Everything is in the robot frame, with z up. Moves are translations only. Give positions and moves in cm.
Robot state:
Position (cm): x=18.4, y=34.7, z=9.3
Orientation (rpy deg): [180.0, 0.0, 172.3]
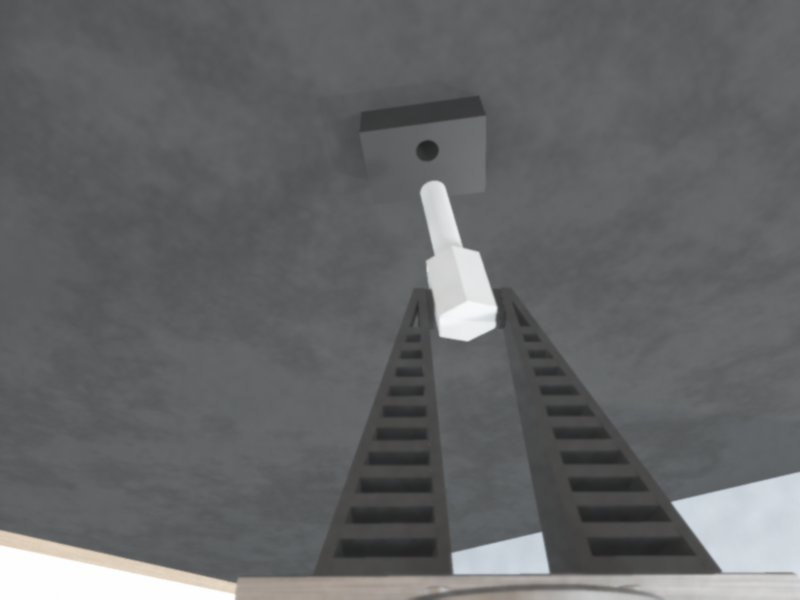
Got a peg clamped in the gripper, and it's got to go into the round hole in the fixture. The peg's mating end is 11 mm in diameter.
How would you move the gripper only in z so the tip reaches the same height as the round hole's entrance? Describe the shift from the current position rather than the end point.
x=0.0, y=0.0, z=-3.9
